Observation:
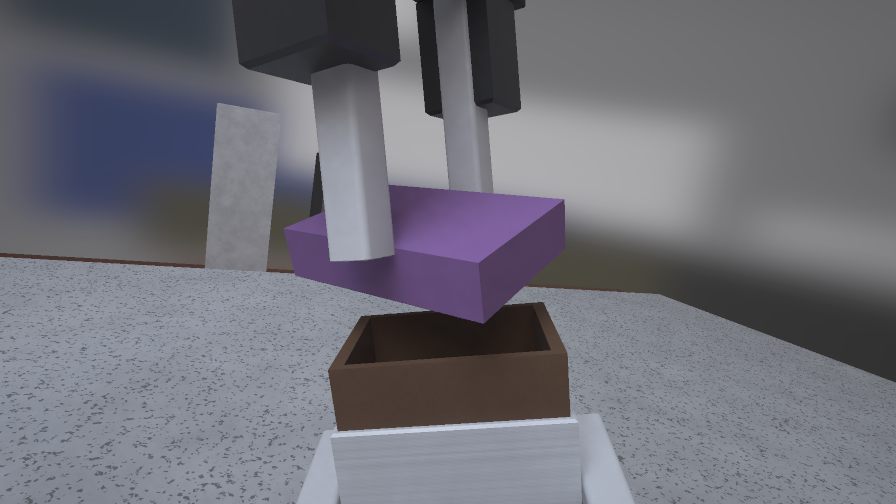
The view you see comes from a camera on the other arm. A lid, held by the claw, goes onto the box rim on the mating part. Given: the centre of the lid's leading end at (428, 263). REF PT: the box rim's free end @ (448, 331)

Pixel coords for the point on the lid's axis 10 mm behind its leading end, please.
(423, 225)

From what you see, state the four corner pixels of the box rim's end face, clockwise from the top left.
(361, 316), (543, 301), (567, 353), (327, 370)

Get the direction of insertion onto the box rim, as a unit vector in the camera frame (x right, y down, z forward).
[0.10, 0.97, 0.22]

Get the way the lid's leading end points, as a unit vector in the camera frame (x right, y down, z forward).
[0.11, 0.91, 0.39]

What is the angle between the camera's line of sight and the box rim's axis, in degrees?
69°

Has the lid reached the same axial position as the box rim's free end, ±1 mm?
no

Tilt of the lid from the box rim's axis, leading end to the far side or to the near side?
far side

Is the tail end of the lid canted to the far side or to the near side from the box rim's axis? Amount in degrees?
near side, 10°

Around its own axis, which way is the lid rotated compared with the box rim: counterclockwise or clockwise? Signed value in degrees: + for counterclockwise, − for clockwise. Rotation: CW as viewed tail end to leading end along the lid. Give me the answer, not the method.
-34

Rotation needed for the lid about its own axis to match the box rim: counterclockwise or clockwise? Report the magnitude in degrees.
counterclockwise, 34°

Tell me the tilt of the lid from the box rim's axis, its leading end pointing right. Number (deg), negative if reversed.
1

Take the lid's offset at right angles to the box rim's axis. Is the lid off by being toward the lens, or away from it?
Away from the lens, 5.2 mm.

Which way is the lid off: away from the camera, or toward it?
away

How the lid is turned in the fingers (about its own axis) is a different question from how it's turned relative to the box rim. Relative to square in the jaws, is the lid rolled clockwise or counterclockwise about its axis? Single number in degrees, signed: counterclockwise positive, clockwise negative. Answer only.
-6

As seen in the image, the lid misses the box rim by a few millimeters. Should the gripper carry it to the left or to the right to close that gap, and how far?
To the right, 3.2 mm

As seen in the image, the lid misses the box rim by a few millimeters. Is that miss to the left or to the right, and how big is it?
To the left, 3.2 mm

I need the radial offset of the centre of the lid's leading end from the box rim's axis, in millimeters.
6.1 mm
